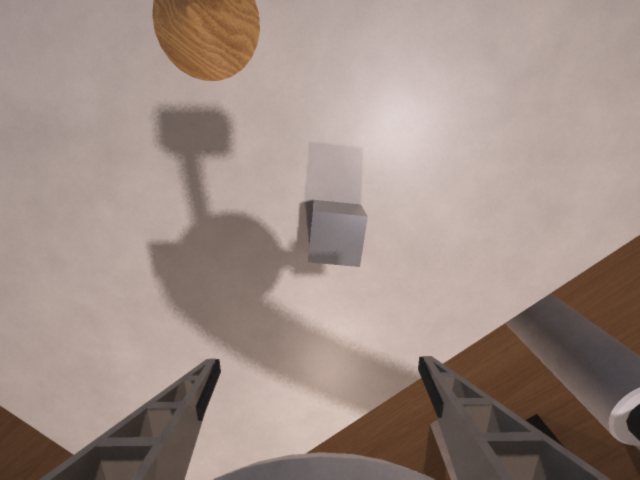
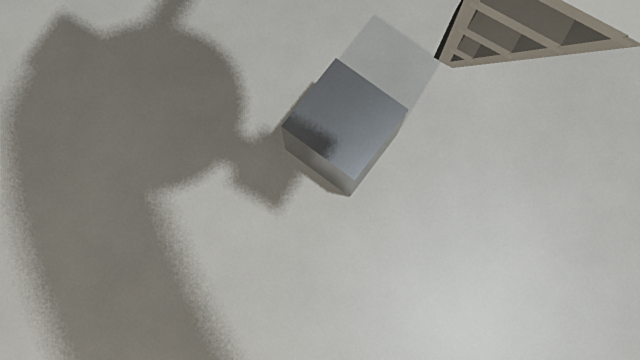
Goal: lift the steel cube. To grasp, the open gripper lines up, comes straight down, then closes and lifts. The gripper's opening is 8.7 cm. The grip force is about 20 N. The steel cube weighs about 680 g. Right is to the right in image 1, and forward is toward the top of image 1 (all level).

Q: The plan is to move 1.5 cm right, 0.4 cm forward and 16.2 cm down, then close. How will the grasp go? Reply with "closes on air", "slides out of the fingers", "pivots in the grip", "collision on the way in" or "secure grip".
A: secure grip

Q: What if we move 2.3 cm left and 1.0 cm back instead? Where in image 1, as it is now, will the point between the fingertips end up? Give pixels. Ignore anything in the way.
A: (268, 382)

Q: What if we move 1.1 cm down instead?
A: (319, 348)
